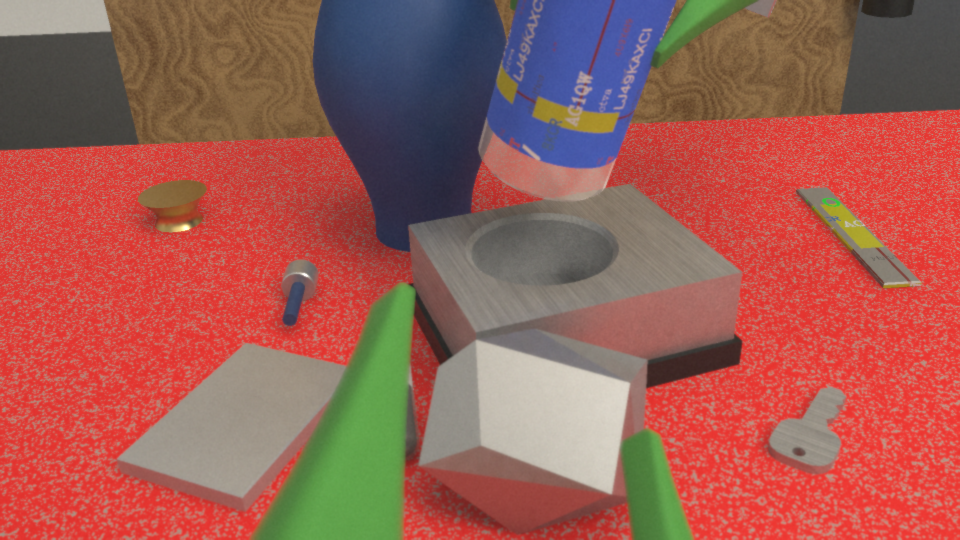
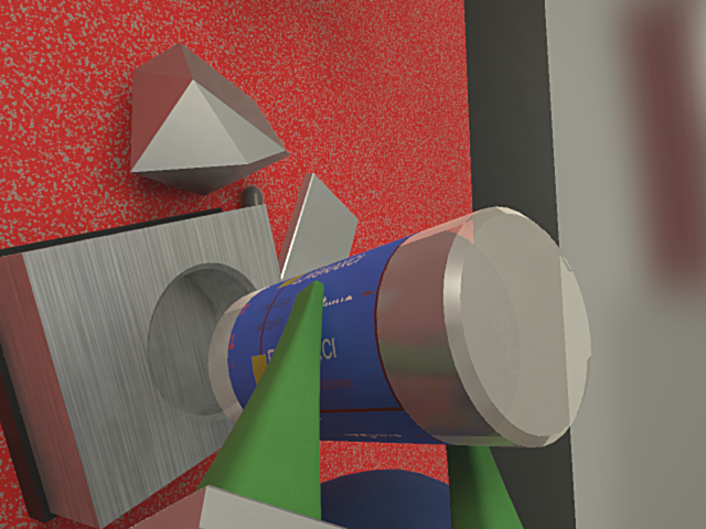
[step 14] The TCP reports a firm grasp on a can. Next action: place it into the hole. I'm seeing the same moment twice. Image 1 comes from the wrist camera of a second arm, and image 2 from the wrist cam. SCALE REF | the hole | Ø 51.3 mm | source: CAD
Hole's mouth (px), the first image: [541, 246]
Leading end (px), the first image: [541, 167]
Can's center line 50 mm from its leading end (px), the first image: [584, 33]
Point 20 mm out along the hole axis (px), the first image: [541, 196]
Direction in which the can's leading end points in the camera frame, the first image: [-0.23, 0.78, 0.58]
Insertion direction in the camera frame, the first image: [0.04, 0.87, 0.49]
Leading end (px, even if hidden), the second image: [273, 362]
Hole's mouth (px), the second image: [215, 340]
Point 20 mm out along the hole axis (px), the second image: [257, 340]
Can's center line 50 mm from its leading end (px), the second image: [377, 345]
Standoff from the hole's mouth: 28 mm
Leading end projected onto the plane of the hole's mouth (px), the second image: [214, 360]
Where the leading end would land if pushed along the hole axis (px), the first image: [541, 237]
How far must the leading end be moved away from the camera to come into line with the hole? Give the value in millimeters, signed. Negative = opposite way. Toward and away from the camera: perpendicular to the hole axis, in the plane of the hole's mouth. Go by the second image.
0
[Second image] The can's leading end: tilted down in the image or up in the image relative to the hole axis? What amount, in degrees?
Down, 6 degrees
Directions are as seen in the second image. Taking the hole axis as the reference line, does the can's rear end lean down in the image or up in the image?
Up
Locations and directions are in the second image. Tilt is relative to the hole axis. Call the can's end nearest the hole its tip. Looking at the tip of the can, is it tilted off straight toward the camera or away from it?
Away
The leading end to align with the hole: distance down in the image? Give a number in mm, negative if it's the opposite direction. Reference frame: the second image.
-7
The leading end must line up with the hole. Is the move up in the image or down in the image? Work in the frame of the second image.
Up
